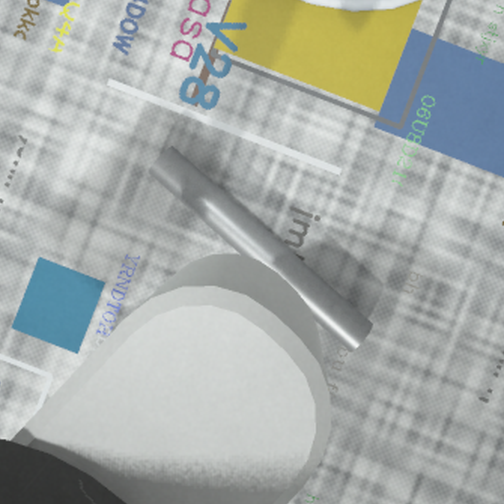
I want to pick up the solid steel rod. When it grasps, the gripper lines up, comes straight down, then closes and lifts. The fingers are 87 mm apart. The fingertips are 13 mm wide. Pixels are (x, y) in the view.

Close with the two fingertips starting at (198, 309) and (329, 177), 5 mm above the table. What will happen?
It's held firmly, and lifts cleanly.
